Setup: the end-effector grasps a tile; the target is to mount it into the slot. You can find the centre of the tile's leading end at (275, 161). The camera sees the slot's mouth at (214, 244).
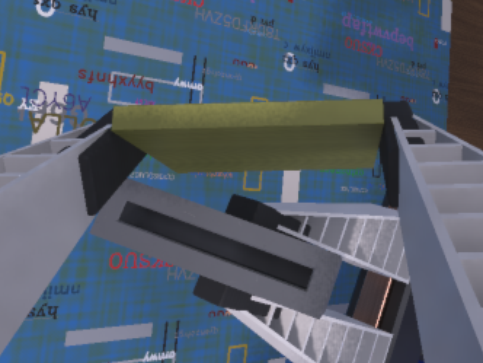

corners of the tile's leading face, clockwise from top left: (178, 155), (372, 150), (373, 168), (177, 173)
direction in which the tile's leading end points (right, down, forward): [0.01, 0.29, 0.96]
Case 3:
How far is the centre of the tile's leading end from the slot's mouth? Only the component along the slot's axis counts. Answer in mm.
Unclear when looking along the axis: roughly 0 to 5 mm. A look from the side would help.
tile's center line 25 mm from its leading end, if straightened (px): (266, 145)
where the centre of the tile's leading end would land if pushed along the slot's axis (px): (276, 162)
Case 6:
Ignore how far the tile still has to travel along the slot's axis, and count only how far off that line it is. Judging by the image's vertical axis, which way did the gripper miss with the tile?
Up
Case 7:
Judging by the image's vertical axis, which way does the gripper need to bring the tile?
Down
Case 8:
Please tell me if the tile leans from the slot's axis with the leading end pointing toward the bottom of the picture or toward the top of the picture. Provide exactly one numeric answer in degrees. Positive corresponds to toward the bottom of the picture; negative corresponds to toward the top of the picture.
0
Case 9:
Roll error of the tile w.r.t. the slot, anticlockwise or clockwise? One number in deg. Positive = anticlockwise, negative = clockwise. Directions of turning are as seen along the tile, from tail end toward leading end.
21
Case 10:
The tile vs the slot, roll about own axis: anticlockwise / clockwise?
anticlockwise
